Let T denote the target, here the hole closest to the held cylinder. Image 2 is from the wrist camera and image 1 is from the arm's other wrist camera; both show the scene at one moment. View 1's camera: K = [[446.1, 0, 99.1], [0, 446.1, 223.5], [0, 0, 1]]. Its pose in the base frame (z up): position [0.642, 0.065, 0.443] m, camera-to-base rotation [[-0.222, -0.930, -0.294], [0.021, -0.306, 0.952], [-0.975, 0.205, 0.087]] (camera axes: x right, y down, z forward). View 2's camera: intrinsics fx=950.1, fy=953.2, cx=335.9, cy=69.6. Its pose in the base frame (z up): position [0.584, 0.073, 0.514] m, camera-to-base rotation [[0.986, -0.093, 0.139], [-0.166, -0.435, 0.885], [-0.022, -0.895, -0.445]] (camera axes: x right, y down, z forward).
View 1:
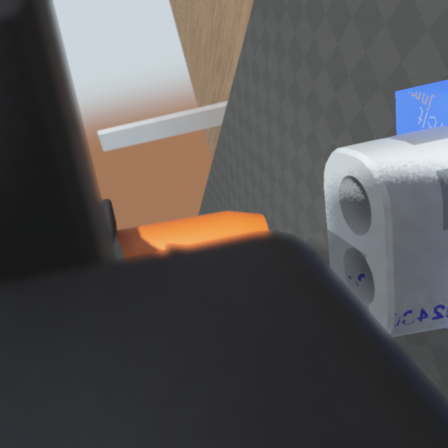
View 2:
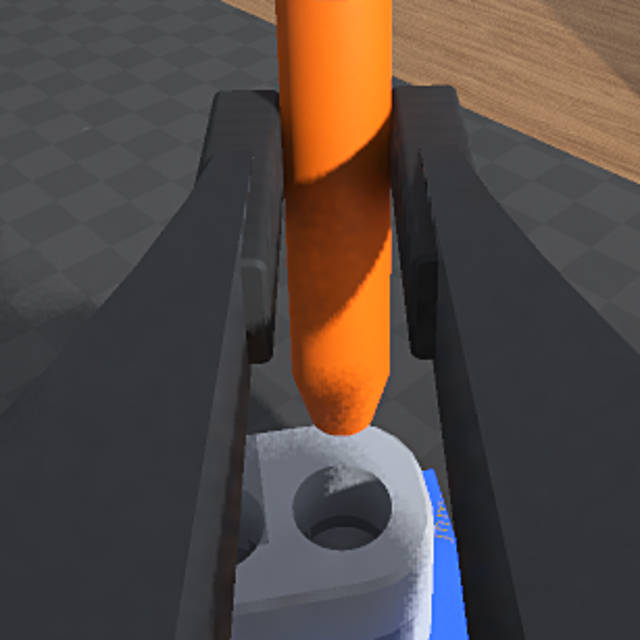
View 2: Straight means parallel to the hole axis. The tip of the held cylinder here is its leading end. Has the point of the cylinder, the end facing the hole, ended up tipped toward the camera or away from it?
Toward the camera
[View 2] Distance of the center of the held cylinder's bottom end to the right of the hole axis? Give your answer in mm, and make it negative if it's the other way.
0.3
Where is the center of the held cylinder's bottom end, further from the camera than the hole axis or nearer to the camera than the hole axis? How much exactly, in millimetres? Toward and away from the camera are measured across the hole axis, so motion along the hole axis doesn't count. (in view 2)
4.1 mm nearer
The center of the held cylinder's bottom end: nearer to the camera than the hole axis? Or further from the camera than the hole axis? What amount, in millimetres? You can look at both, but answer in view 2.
4.1 mm nearer
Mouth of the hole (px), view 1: [354, 205]
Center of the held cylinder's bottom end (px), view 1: [264, 231]
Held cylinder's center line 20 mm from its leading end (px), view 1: [182, 245]
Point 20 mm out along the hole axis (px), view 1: [272, 222]
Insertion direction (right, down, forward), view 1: [0.97, -0.21, -0.09]
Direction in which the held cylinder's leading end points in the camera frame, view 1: [0.98, -0.17, -0.14]
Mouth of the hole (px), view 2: [342, 505]
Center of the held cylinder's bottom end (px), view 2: [341, 413]
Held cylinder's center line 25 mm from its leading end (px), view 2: [338, 259]
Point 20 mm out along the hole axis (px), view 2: [339, 408]
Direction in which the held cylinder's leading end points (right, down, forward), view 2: [0.02, 0.92, 0.39]
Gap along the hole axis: 23.5 mm
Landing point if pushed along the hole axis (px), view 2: [344, 529]
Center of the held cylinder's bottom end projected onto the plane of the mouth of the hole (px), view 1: [363, 211]
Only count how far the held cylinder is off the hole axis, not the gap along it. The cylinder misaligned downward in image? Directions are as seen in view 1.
Yes
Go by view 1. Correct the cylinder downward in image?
No
